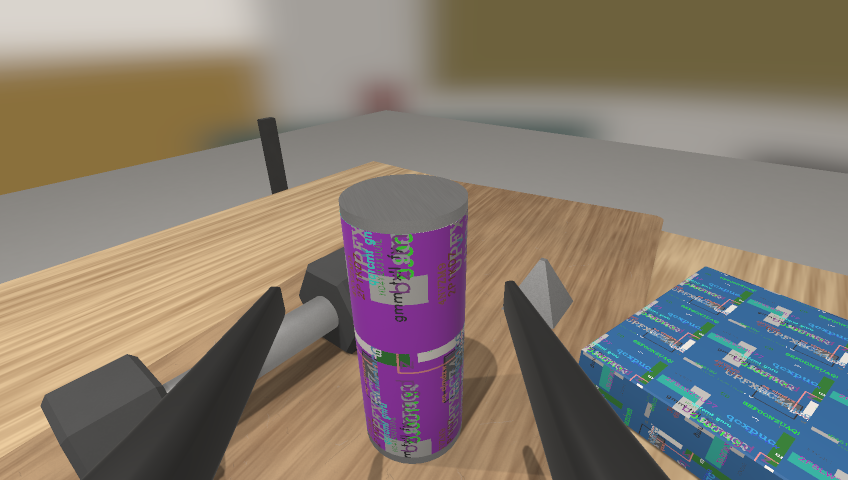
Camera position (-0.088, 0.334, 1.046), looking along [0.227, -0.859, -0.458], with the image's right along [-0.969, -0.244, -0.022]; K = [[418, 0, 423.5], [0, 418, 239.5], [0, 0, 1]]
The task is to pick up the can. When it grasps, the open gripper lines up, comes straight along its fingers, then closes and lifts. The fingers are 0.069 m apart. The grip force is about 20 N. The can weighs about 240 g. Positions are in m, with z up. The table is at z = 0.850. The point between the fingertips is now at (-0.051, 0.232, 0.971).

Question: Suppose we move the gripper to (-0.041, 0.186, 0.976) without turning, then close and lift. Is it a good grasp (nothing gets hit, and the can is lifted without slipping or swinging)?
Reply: Yes.

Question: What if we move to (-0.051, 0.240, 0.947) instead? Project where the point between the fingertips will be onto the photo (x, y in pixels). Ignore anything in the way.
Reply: (389, 370)

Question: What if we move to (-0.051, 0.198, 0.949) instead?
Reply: (422, 292)

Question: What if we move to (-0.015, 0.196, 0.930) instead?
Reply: (347, 316)

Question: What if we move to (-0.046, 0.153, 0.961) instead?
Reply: (435, 219)

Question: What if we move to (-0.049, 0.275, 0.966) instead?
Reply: (331, 419)

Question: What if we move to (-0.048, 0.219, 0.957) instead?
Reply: (400, 307)

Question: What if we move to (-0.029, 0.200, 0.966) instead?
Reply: (367, 252)
